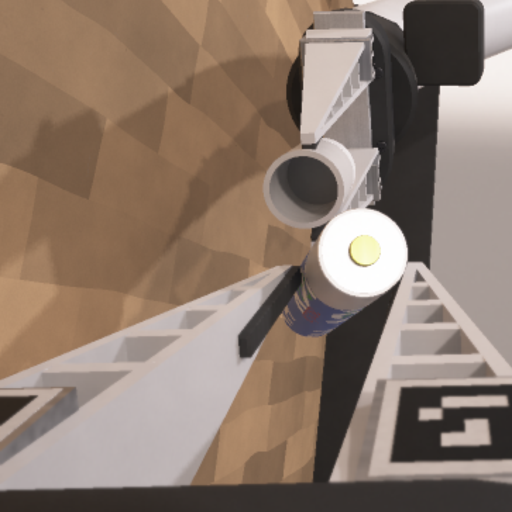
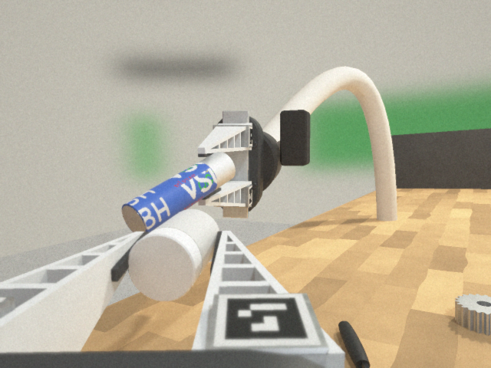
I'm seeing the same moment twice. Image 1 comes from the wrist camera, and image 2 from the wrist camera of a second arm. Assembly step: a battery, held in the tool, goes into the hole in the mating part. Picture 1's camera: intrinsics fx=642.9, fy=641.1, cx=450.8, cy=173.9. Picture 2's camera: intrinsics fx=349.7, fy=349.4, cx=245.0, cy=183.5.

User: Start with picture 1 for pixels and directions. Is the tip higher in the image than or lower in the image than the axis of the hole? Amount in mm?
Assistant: 31.9 mm lower
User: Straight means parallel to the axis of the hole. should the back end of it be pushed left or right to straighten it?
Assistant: left
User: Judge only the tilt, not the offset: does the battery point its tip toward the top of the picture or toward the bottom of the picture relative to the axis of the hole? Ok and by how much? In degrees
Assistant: 29° down
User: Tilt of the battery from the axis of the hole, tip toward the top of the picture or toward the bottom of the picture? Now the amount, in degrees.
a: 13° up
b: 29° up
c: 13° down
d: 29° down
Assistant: d
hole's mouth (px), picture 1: (303, 189)
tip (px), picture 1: (312, 304)
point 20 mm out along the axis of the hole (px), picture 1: (290, 204)
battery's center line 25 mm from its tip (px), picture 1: (328, 288)
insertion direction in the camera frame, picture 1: [-0.05, -0.16, 0.99]
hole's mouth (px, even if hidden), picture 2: (193, 236)
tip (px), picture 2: (133, 221)
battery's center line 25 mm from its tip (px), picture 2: (173, 196)
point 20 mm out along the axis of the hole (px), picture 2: (206, 223)
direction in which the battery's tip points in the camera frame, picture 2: [-0.60, 0.43, -0.67]
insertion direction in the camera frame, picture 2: [-0.16, 0.16, -0.97]
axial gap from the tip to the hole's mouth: 9.6 mm
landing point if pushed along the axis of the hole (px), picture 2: (123, 227)
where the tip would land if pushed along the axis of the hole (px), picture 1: (318, 293)
